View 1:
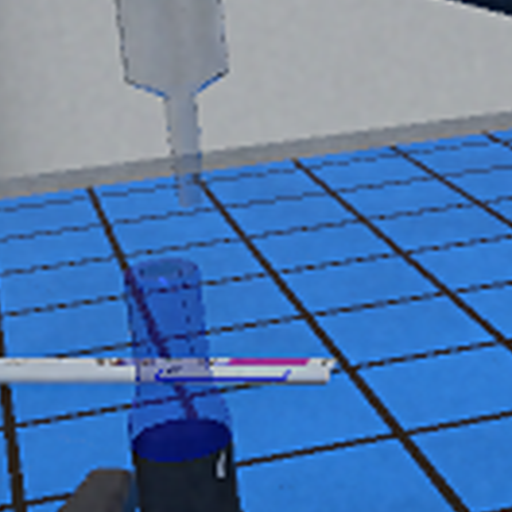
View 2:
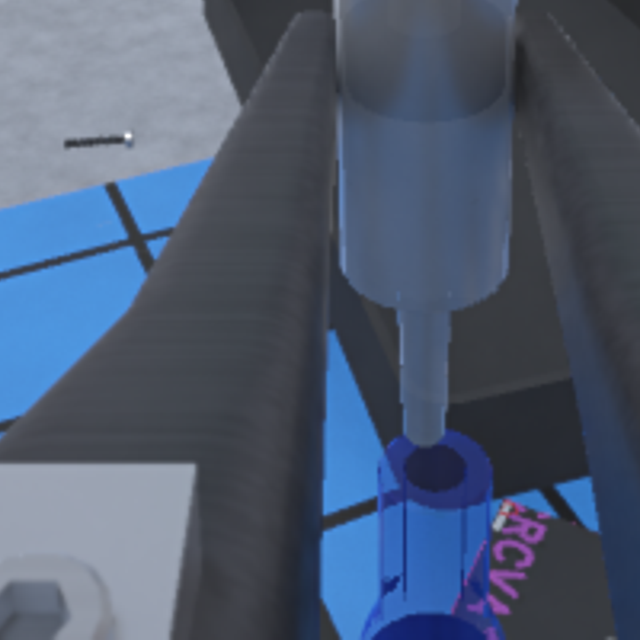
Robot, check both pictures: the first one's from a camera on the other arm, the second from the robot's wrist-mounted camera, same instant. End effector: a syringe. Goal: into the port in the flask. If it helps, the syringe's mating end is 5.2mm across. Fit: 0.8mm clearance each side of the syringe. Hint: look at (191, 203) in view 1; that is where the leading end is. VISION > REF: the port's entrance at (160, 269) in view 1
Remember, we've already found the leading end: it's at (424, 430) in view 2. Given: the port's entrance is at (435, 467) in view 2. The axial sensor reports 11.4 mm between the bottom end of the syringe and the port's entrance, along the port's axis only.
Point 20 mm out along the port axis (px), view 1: (145, 150)
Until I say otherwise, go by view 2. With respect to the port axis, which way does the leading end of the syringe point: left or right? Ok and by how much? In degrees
0°
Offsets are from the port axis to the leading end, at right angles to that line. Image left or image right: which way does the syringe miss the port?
Image left
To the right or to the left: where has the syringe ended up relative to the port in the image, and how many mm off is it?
To the left, 1.2 mm
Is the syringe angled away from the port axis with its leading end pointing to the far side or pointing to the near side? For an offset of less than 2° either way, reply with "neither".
neither
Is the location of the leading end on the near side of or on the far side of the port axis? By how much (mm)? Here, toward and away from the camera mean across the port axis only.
7.1 mm to the near side
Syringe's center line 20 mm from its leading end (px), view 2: (424, 262)
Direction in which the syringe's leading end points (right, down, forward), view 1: [0.08, 0.93, 0.35]
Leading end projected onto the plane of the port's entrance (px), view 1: (199, 271)
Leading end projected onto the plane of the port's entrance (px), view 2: (423, 519)
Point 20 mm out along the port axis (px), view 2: (437, 313)
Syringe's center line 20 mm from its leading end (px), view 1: (177, 78)
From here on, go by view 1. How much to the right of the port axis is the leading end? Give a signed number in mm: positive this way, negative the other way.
6.2
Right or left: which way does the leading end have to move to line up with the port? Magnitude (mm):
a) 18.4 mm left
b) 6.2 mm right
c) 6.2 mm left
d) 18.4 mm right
c
